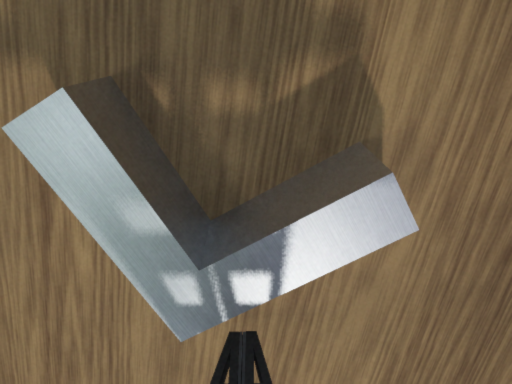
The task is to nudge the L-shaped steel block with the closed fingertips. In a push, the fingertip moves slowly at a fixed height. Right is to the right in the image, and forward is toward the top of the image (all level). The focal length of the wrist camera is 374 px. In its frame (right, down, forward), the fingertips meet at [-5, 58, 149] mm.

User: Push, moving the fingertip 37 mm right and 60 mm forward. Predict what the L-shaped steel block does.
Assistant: It slides, and turns counterclockwise by about 15° (seen from above).
